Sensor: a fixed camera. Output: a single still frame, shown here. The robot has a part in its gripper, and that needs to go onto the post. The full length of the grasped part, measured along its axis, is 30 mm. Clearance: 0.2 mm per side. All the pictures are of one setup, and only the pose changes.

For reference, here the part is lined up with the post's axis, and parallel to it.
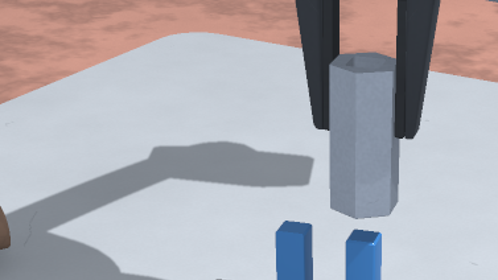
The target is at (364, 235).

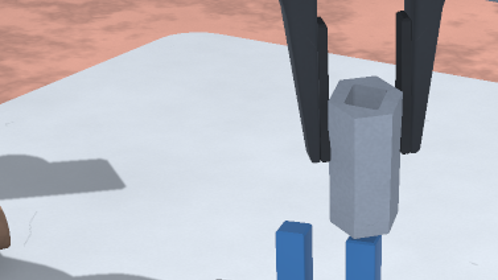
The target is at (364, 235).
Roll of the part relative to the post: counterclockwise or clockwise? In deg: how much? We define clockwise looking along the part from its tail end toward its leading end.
clockwise, 1.4°
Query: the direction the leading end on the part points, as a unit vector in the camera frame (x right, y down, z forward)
[-0.06, 0.69, 0.72]

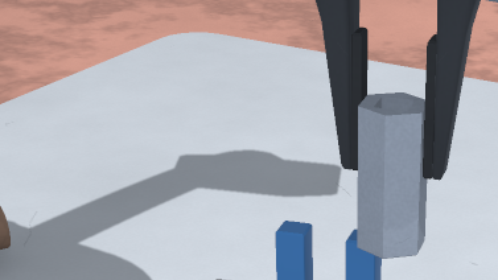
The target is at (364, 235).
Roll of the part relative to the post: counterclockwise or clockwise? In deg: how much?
0.0°
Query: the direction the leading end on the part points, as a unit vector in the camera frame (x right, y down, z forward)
[-0.04, 0.87, 0.49]

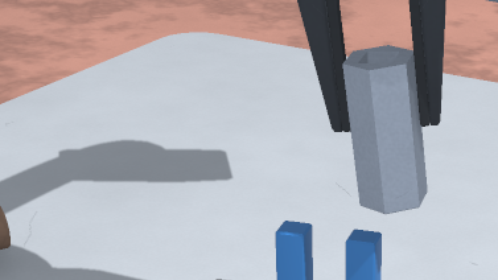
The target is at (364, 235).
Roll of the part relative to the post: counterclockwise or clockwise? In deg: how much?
clockwise, 0.8°
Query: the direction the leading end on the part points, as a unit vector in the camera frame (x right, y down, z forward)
[0.07, 0.85, 0.52]

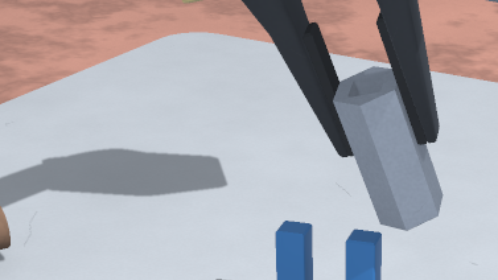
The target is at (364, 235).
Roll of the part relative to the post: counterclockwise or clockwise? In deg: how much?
counterclockwise, 2.3°
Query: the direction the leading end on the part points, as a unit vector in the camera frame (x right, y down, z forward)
[0.27, 0.73, 0.62]

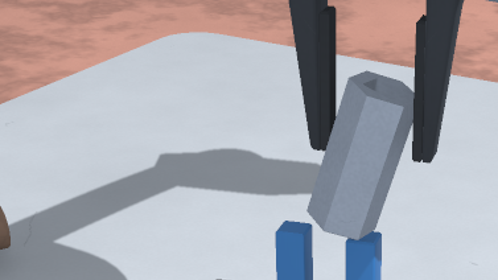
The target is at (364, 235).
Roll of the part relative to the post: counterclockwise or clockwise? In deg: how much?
clockwise, 14.6°
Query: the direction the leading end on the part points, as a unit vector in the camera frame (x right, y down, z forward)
[-0.32, 0.80, 0.51]

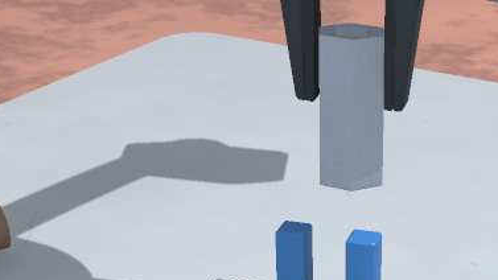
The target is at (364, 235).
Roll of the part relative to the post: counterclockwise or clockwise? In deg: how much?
counterclockwise, 16.2°
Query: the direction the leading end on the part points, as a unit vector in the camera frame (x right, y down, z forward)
[-0.04, 0.90, 0.44]
